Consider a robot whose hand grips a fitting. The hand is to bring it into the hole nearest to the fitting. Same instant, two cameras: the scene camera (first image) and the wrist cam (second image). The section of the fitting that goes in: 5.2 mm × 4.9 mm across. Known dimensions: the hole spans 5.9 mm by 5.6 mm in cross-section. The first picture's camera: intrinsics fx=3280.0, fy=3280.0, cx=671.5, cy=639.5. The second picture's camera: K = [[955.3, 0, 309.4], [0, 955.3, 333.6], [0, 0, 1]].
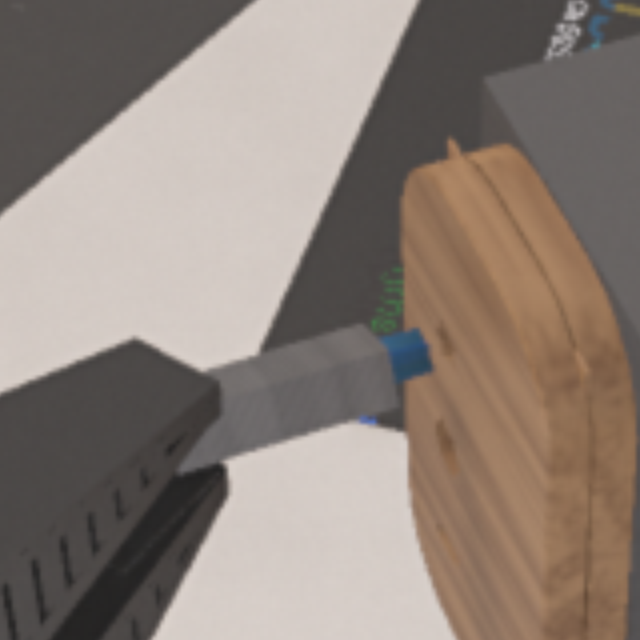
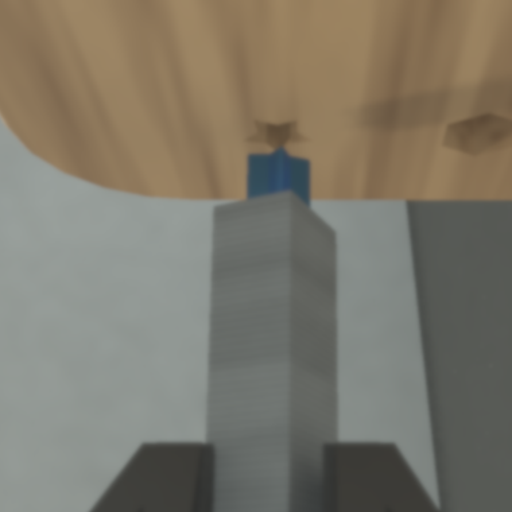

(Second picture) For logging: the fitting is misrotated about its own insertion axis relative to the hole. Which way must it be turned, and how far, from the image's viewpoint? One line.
clockwise 25 degrees

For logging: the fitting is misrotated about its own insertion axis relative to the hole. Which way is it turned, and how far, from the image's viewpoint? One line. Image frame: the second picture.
counterclockwise 25 degrees
